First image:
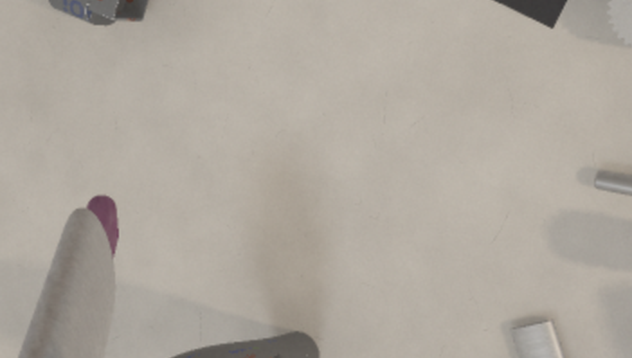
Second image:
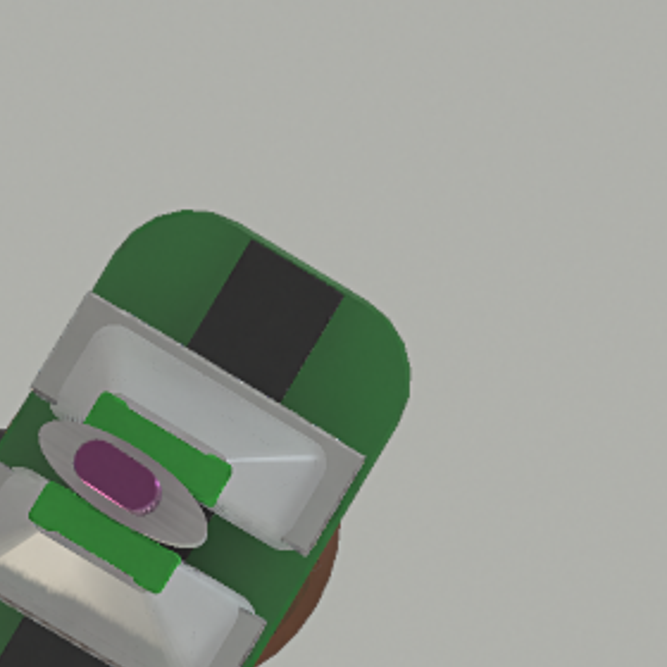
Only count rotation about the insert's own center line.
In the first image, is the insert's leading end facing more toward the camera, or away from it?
away
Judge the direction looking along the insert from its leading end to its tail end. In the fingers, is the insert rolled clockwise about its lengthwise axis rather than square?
yes
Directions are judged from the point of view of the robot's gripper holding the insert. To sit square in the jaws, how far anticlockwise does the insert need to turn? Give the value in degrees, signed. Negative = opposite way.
-3
